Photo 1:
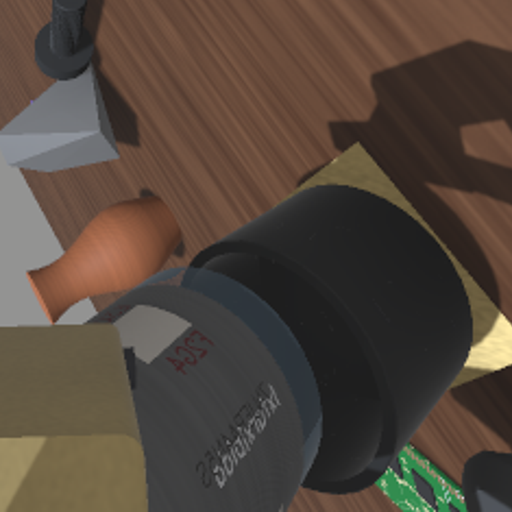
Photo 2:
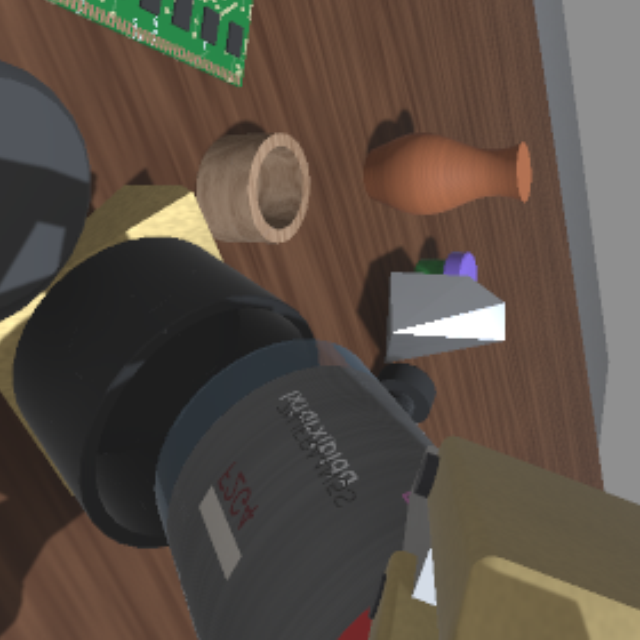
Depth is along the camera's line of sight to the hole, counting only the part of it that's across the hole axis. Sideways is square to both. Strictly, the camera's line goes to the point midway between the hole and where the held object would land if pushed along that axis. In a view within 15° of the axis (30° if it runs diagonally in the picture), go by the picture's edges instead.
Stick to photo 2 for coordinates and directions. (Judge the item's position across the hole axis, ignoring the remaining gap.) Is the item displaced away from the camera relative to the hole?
Yes

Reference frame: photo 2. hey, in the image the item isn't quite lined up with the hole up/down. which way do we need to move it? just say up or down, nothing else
down

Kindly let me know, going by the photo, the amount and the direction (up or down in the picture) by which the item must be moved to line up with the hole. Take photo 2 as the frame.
Down, 4.6 mm

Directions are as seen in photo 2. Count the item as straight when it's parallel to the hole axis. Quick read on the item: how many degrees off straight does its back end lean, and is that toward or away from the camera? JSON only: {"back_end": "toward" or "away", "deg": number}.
{"back_end": "toward", "deg": 7}

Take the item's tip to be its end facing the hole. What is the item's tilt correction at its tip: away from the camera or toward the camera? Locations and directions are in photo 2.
The tip needs 7° toward the camera.

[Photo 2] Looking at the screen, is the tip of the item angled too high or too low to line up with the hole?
Too high

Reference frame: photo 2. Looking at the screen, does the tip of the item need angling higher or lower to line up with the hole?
Lower

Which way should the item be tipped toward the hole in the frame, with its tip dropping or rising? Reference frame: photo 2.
dropping
